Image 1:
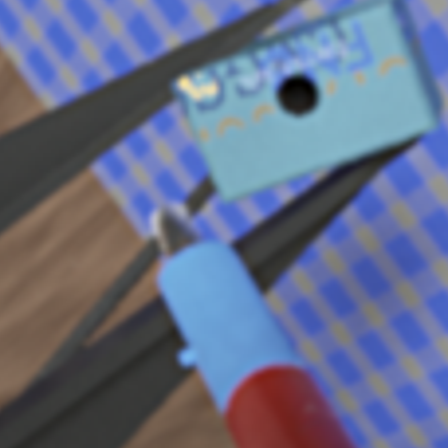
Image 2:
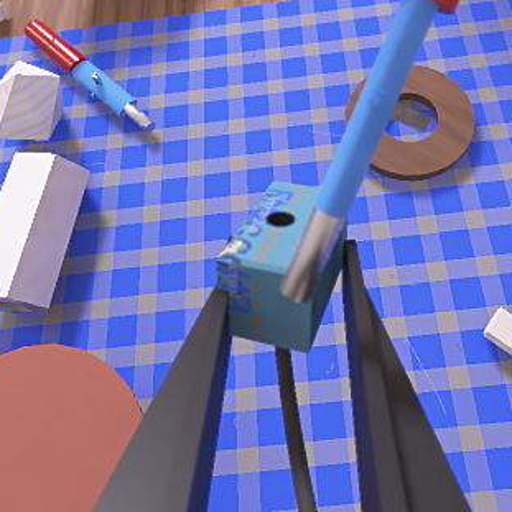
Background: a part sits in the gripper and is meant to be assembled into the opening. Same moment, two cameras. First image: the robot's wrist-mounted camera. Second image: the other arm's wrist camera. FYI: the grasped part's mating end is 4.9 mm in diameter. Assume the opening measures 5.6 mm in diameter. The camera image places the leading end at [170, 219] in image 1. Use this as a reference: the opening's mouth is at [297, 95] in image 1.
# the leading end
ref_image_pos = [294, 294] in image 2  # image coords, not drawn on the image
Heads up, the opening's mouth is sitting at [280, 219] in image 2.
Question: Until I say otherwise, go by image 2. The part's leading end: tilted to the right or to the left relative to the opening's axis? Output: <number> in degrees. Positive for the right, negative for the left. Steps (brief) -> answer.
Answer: Leading end at [294, 294]
30 mm back along its center line: [374, 108]
If it were straight, that would be at [299, 106]
The difference has a component of 79.6 px to the right
At about 7.32 px/mm, that's 79.6 / 7.32 = 10.9 mm
Its back end leans asin(10.9 / 30) = 21° that way, so its leading end points to the left
=> -21
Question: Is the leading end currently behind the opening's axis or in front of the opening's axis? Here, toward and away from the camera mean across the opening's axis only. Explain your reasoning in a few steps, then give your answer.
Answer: Image 2: leading end at [294, 294], opening at [280, 219]
Image 1: leading end at [170, 219], opening at [297, 95]
Let g be the gap along the axis, d the offset away from image 2's camera, and s the offset to the right in image 2
s ≈ 2.5 mm
In image 2 it looks -11.0 mm out along the axis: 0.85 g + 0.53 d - 0.01 s = -11.0
In image 1 it looks 22.1 mm out along the axis: 0.26 g - 0.93 d + 0.28 s = 22.1
Solving: g = 1.2 mm, d = -22.7 mm
=> in front
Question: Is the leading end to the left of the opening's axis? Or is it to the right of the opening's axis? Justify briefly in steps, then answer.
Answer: Leading end at [294, 294], opening at [280, 219]
Gap along the axis ≈ 1.1 mm
Pushed straight in, it lands at [294, 300]
Its miss has a component of 15.3 px to the right
Scale that way ≈ 6.0 px/mm
Offset = 15.3 / 6.0 = 2.6 mm
=> right
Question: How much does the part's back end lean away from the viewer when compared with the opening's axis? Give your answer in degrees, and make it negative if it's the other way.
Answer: +16
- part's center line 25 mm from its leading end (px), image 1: [219, 308]
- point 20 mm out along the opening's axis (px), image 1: [270, 133]
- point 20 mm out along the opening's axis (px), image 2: [282, 119]
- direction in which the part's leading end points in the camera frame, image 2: [-0.38, 0.92, 0.09]
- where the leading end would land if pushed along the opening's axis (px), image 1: [172, 217]
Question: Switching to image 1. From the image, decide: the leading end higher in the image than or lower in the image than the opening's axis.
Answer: lower
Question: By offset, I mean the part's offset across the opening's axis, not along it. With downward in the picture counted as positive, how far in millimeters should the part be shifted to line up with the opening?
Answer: -16.0 mm
